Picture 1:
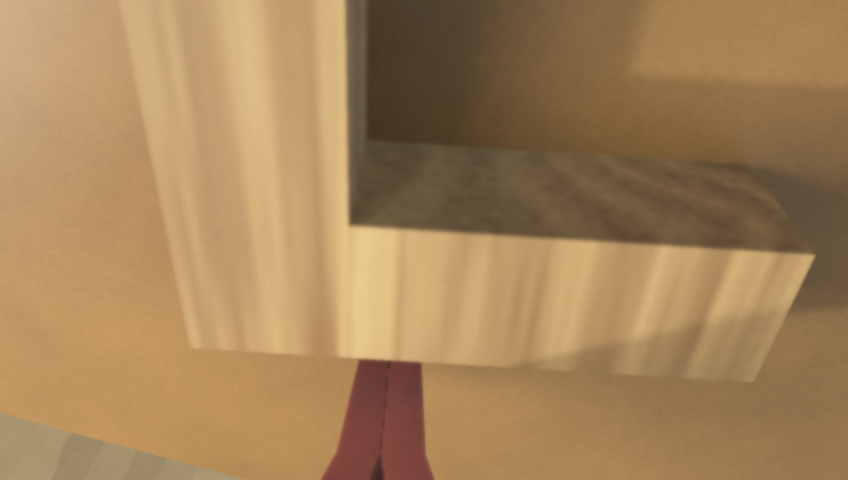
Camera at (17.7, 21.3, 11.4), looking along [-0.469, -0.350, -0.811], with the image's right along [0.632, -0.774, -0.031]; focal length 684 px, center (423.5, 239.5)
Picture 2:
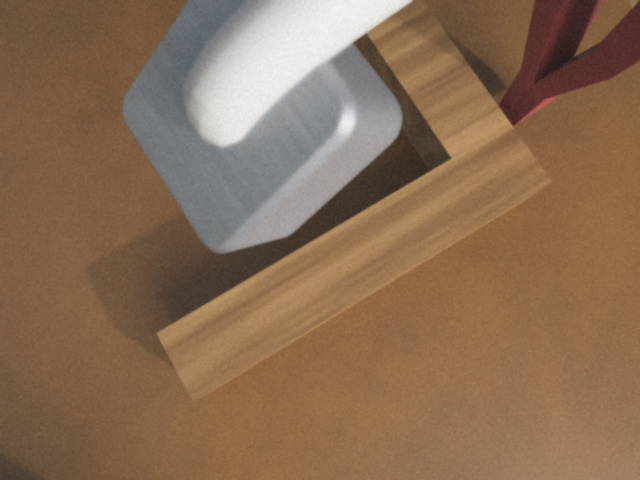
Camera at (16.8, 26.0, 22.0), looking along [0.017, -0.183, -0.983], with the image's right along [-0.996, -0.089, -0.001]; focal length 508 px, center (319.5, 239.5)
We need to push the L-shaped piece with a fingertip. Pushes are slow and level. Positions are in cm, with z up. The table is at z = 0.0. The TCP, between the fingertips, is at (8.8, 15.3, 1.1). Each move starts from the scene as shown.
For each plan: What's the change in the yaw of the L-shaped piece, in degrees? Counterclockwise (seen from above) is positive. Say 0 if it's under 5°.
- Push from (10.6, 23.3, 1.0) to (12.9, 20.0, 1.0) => 14
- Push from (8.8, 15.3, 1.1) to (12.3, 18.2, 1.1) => 0
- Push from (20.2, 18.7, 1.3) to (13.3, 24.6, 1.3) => 28
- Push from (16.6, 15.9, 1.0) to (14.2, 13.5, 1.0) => -11
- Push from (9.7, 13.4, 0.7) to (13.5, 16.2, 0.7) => 9
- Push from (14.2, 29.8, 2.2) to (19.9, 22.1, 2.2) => -30
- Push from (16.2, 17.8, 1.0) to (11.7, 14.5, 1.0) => -12
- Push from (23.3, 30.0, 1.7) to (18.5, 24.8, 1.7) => 0
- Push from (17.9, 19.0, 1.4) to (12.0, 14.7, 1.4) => -11
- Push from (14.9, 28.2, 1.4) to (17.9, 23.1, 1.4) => -19
